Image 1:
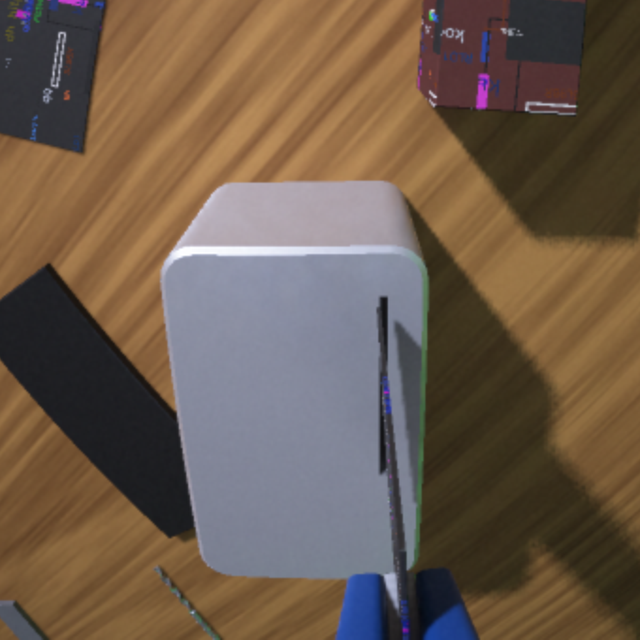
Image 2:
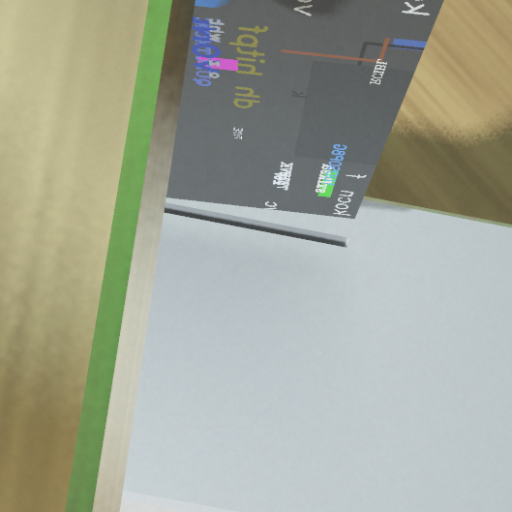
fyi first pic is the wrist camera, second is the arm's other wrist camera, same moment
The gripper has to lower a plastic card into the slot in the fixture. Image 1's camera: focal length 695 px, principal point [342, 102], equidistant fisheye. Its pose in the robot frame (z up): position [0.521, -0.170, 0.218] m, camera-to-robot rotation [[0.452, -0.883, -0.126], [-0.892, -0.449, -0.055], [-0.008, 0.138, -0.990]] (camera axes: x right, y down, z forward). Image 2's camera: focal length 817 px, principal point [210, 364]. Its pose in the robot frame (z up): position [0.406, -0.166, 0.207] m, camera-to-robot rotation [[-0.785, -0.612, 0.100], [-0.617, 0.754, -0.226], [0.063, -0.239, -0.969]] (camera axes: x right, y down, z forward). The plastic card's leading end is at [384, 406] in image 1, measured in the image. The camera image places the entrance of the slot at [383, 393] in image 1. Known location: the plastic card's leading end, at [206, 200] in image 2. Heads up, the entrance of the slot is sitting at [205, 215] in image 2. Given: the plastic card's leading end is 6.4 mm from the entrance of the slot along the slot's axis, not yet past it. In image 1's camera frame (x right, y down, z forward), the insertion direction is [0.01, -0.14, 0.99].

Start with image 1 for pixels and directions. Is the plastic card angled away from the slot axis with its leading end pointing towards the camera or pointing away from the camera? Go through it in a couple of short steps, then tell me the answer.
If it were straight, the plastic card would be seen about 33° from end-on
It's seen about 29° from end-on
Its rear end leans 33 - 29 = 4° towards the camera, so its leading end points away from the camera
Final answer: away
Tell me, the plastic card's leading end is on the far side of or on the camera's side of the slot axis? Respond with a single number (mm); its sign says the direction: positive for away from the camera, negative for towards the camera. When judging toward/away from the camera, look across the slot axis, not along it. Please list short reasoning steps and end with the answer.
Image 1: leading end at [384, 406], slot at [383, 393]
Image 2: leading end at [206, 200], slot at [205, 215]
Let g be the gap along the axis, d the offset away from image 1's camera, and s the offset to the right in image 1
s ≈ 0.0 mm
In image 1 it looks 3.3 mm out along the axis: 0.53 g + 0.85 d = 3.3
In image 2 it looks -0.1 mm across the axis (right is positive): 1.0 d - 0.02 s = -0.1
Solving: g = 6.4 mm, d = -0.1 mm
Final answer: -0.1
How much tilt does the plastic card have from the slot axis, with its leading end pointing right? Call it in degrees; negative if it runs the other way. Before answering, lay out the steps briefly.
Leading end at [384, 406]
50 mm back along its center line: [395, 532]
If it were straight, that would be at [396, 544]
The difference has a component of 0.1 px right
At about 5.44 px/mm, that's 0.1 / 5.44 = 0.0 mm
Its rear end leans asin(0.0 / 50) = 0° that way
Final answer: 0
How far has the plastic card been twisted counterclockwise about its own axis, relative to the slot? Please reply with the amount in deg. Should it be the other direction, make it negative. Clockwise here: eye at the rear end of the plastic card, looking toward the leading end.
3
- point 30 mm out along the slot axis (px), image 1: [389, 463]
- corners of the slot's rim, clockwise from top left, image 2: [63, 183], [347, 237], [345, 247], [61, 192]
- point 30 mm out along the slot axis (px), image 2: [216, 133]
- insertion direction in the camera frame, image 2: [-0.06, 0.24, 0.97]
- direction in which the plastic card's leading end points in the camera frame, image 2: [0.00, 0.25, 0.97]
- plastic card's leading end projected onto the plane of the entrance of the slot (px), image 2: [204, 215]
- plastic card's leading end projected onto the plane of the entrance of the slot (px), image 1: [383, 392]
